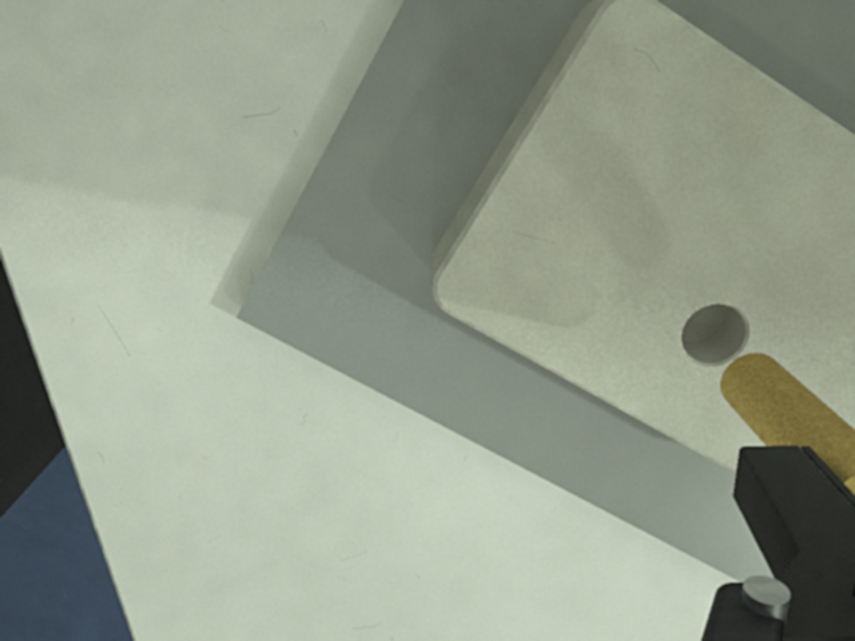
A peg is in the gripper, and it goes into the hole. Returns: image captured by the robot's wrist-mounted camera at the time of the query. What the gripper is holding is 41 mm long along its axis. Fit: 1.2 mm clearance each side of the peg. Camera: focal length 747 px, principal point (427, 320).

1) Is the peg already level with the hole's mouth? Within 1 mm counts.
No
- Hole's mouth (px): (714, 335)
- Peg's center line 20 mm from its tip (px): (802, 432)
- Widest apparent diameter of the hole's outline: 67 px
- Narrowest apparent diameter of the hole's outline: 57 px
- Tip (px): (751, 381)
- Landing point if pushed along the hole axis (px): (707, 334)
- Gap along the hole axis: 24 mm
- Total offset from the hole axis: 1 mm
